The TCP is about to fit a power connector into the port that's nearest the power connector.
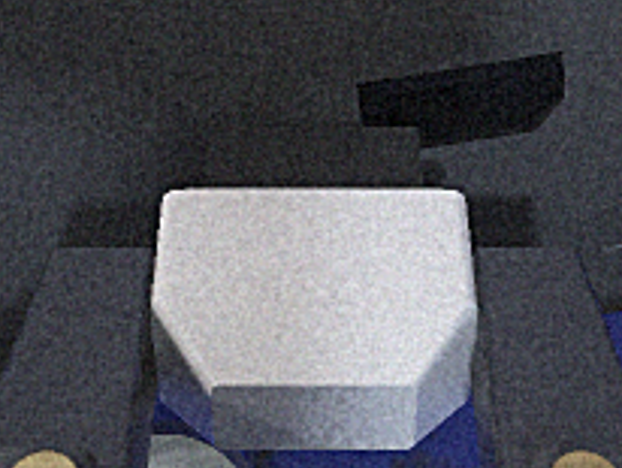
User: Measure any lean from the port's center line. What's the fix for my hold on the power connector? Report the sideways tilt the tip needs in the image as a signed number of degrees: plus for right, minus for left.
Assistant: -8°
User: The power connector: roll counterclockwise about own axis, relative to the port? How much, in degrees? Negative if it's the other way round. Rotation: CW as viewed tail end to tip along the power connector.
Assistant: -6
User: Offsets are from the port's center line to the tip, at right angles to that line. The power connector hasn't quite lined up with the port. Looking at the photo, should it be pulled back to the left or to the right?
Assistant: It should be pulled back to the right.
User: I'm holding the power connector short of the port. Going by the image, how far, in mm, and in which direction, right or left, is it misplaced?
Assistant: 14 mm, left
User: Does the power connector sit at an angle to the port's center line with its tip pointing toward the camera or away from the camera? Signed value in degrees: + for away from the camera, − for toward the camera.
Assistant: -7
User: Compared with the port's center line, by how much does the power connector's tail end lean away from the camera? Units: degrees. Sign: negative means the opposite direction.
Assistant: 7
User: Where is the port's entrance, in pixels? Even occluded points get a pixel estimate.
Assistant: [463, 105]
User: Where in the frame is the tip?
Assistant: [314, 156]
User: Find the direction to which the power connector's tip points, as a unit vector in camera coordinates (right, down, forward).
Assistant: [0.00, -0.62, 0.78]
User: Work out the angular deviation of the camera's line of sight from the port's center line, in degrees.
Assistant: 34°
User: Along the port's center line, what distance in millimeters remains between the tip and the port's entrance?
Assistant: 1 mm
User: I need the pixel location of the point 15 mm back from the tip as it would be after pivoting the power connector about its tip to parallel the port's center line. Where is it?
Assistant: [333, 259]
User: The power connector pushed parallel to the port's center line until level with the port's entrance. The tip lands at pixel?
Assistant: [312, 148]
